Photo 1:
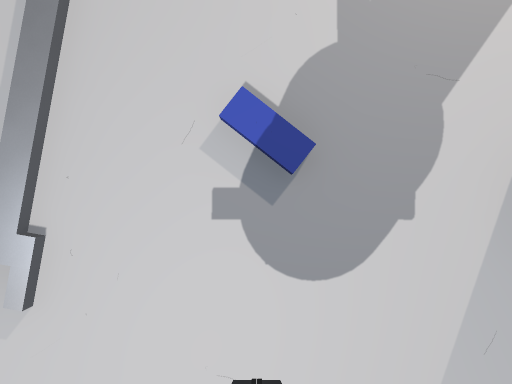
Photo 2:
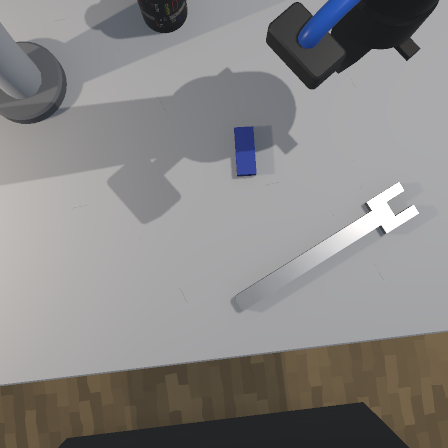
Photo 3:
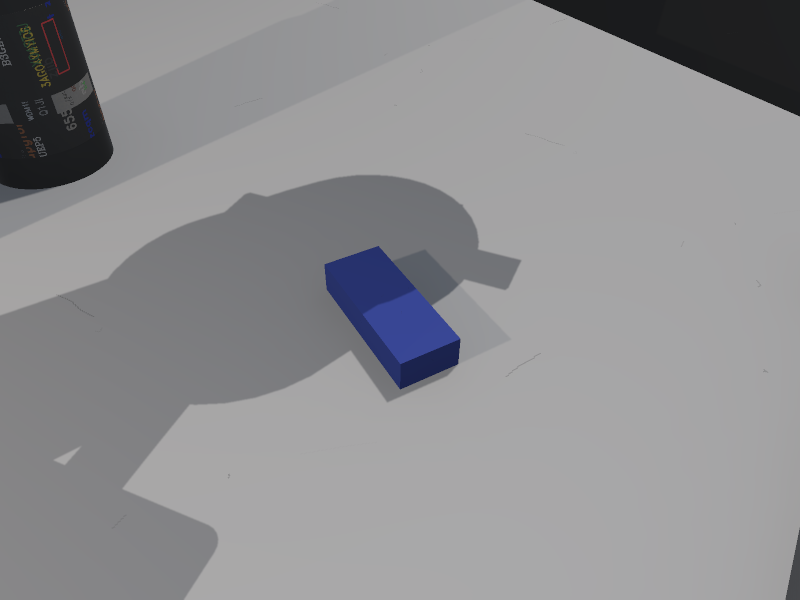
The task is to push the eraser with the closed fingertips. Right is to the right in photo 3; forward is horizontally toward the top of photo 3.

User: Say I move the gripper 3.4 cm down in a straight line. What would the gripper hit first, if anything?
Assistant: Nothing
